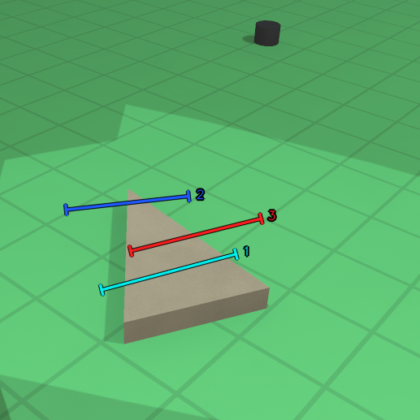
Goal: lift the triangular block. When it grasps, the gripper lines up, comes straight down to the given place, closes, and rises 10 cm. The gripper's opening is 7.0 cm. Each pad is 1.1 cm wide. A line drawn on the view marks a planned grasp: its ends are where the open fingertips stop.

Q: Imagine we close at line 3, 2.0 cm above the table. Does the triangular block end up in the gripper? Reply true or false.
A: false
